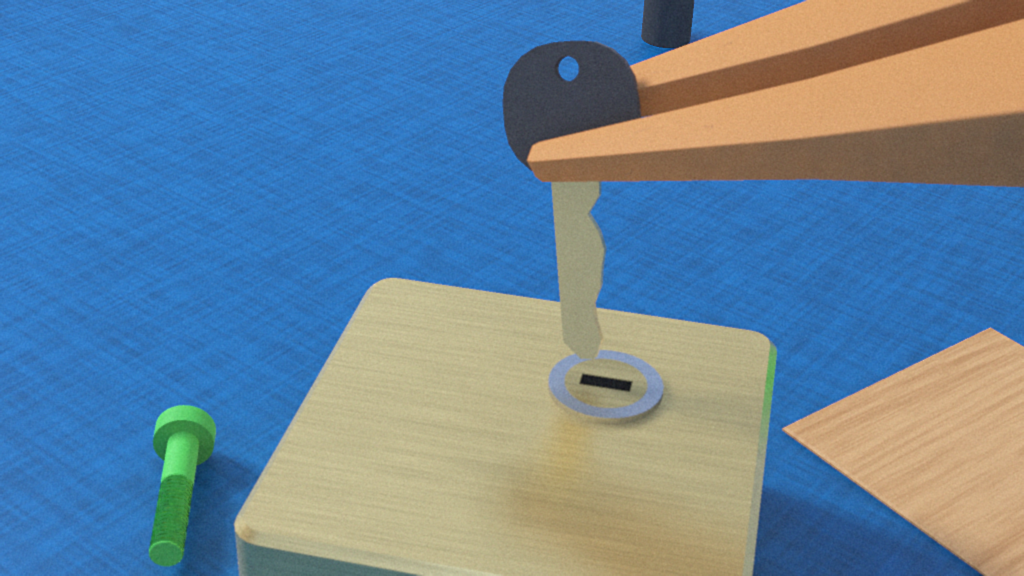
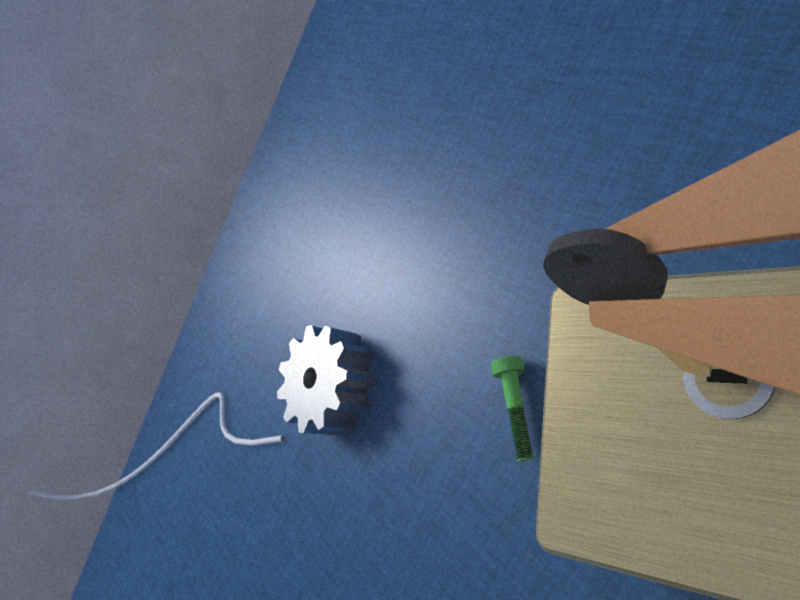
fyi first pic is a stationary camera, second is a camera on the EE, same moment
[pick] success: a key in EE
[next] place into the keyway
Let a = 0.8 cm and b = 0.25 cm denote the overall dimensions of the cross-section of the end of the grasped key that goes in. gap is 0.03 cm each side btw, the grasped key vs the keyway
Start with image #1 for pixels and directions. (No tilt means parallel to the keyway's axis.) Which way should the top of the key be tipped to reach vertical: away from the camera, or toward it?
toward
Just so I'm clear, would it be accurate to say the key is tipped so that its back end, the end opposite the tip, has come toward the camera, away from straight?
No
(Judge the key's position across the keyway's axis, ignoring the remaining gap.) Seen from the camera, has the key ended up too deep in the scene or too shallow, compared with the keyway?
Too deep
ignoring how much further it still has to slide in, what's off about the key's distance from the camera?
it's too far
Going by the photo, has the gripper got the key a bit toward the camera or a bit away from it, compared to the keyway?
A bit away from the camera, 1 mm.
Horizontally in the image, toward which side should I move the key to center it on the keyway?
The right.
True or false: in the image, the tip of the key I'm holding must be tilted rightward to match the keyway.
False
